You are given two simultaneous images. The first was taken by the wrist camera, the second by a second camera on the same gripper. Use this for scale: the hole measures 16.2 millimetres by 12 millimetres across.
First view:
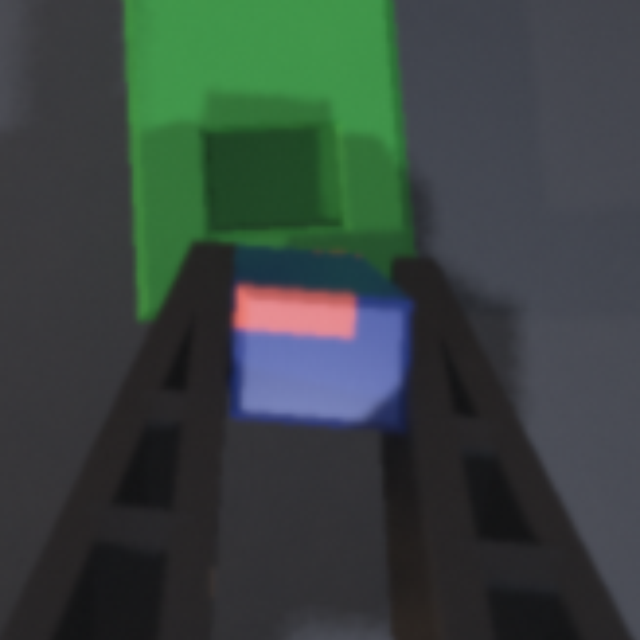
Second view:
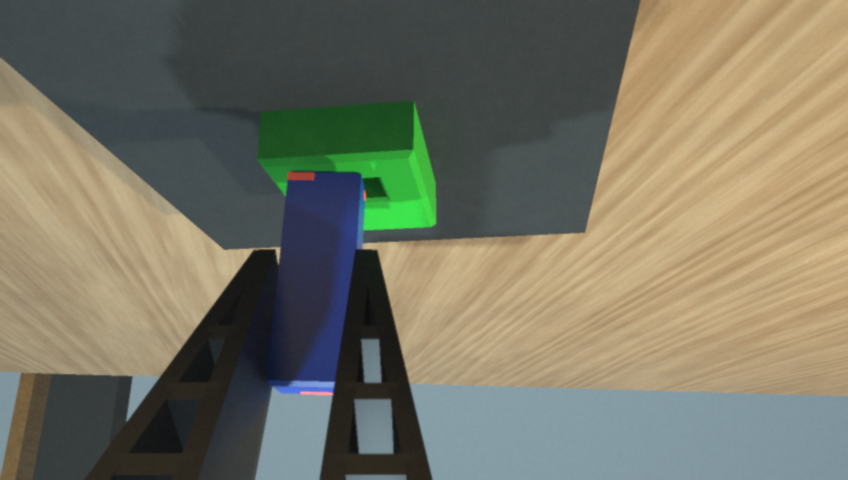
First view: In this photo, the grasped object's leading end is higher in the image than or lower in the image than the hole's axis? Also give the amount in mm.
13.4 mm lower

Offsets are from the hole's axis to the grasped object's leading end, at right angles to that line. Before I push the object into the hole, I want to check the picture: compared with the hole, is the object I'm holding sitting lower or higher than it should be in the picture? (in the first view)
lower

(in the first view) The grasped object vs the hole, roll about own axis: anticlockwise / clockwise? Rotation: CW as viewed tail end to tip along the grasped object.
clockwise

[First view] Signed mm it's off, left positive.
-1.9 mm

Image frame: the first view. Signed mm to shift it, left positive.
1.9 mm
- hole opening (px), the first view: [274, 179]
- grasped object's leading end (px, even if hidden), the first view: [292, 295]
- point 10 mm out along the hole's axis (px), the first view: [275, 182]
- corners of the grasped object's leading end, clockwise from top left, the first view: [238, 251], [351, 260], [347, 340], [233, 331]
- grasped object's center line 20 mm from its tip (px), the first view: [303, 319]
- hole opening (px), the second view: [348, 191]
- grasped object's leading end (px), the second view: [328, 180]
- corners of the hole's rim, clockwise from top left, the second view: [307, 182], [377, 178], [387, 200], [321, 203]
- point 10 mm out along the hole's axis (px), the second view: [347, 231]
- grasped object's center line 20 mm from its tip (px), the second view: [321, 269]
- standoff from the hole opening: 3.4 mm
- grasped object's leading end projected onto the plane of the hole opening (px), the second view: [329, 166]
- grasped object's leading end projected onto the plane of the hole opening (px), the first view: [291, 292]
